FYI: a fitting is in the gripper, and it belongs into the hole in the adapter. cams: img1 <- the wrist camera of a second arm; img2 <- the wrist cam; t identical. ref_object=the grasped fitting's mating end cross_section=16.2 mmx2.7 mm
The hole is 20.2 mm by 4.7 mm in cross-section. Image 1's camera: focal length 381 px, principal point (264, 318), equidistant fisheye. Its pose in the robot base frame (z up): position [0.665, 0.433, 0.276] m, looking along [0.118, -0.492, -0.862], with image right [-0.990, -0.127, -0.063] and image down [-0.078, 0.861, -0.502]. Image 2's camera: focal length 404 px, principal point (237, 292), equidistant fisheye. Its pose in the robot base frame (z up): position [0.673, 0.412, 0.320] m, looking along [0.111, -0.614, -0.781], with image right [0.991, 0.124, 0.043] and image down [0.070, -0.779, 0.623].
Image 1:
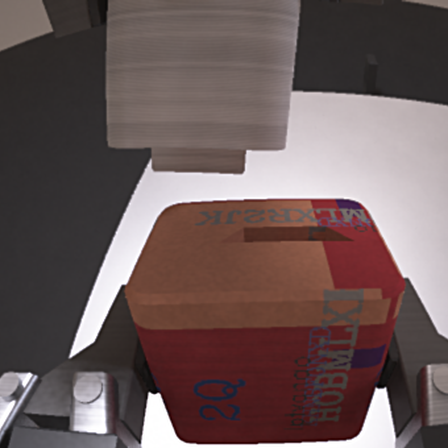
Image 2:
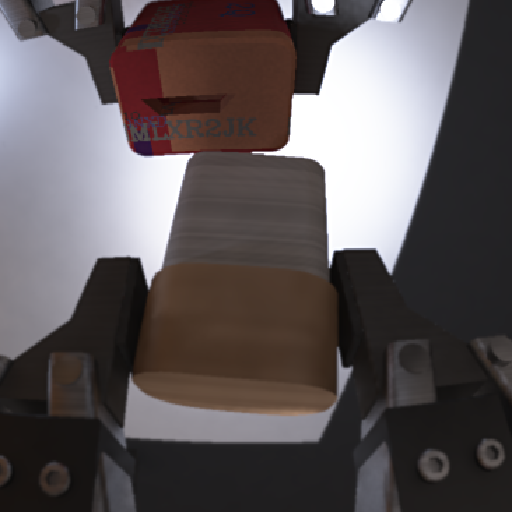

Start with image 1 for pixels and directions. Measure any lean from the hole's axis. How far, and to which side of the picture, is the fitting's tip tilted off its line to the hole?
6° to the left
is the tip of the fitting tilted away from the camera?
no
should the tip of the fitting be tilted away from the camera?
yes
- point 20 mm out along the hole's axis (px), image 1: (286, 101)
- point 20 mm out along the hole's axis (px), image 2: (178, 161)
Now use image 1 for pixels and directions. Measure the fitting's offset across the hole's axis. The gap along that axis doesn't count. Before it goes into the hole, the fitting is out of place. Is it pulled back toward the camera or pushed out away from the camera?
Pushed out
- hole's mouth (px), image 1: (285, 233)
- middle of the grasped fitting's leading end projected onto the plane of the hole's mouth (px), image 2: (256, 150)
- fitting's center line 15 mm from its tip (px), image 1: (201, 86)
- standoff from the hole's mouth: 6.0 mm
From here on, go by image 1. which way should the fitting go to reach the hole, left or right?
right
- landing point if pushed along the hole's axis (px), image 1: (201, 201)
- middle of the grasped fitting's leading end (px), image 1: (198, 171)
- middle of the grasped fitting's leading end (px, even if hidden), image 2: (257, 166)
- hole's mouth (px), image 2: (188, 105)
